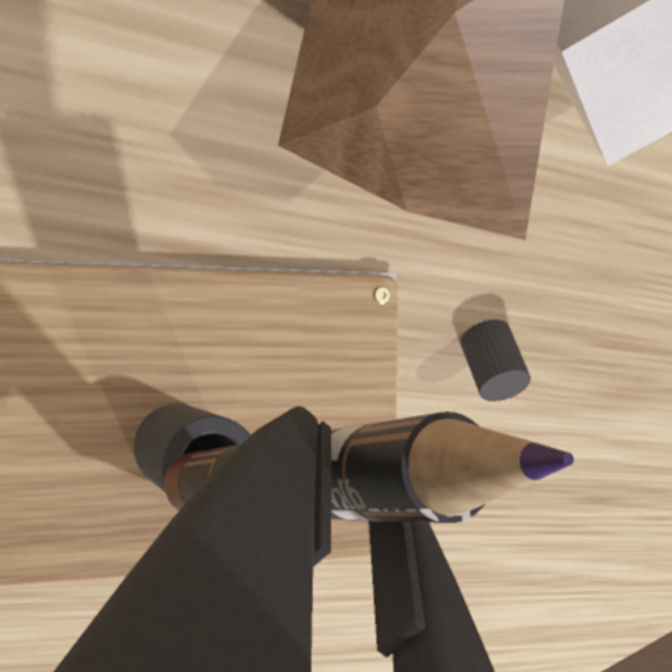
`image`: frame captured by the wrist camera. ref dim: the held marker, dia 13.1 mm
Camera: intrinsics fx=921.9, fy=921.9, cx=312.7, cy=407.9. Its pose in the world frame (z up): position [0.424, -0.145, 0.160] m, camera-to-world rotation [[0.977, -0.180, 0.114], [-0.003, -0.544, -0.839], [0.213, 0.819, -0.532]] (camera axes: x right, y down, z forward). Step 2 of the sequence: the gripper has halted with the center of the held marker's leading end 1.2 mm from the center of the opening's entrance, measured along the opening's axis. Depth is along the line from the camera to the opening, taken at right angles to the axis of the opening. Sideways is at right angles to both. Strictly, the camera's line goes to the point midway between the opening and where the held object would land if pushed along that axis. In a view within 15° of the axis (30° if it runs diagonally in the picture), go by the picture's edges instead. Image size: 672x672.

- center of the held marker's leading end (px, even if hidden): x=193, y=484
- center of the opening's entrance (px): x=212, y=465
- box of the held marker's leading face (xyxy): [167, 458, 217, 510]
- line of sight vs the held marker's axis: 18°
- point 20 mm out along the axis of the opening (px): x=237, y=479
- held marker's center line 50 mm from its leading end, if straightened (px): x=262, y=531
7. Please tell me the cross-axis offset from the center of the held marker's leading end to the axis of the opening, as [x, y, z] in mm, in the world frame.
[4.9, 0.9, -2.8]
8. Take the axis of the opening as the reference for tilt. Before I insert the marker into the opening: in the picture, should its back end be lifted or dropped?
Dropped
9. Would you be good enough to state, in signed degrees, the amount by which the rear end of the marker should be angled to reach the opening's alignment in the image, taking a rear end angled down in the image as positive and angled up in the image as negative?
+11°
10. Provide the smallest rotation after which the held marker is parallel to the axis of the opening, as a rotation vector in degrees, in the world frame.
[8, -6, 4]
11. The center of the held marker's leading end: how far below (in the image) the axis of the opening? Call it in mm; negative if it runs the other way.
5
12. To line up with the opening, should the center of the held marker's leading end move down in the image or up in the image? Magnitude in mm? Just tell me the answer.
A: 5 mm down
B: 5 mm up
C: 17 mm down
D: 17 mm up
B
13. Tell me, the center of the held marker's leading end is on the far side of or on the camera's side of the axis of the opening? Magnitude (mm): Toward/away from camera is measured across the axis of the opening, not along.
camera's side, 2 mm
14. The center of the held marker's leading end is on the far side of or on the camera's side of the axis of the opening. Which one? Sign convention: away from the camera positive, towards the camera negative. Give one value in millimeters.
-2
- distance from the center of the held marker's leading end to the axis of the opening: 6 mm
